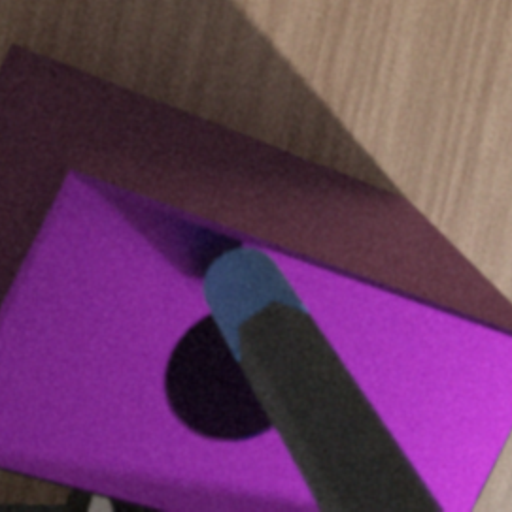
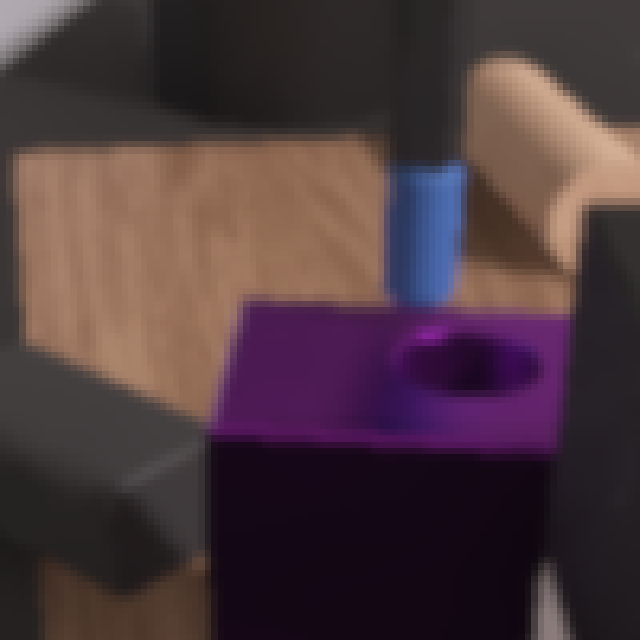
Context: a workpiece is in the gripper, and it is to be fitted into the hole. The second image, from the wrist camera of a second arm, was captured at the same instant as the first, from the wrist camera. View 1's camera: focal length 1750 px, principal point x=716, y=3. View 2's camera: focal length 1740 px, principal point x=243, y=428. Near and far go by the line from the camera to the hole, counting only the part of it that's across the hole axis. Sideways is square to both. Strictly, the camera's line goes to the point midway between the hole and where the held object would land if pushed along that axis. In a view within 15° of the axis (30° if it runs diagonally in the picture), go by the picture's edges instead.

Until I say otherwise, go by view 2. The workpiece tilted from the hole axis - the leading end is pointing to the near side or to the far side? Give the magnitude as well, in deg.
0 deg
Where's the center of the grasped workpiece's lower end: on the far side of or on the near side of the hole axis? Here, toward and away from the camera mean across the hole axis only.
far side
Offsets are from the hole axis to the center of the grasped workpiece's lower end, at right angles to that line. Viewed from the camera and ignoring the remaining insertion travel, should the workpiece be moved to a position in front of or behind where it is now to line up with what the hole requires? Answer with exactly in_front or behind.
in_front
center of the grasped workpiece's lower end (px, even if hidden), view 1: x=240, y=281
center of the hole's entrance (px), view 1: x=239, y=373
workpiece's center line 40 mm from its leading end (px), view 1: x=349, y=459
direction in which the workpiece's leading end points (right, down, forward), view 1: [-0.45, -0.21, 0.87]
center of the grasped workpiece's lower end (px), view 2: x=418, y=298
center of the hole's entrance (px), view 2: x=467, y=362
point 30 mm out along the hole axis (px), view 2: x=489, y=62
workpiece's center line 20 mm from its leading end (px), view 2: x=428, y=109
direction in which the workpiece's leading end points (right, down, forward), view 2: [0.00, 0.87, 0.49]
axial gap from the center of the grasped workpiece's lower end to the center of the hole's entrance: 0.0024 m
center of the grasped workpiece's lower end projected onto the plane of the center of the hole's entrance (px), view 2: x=416, y=319
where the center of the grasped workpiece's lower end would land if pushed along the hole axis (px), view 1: x=235, y=272
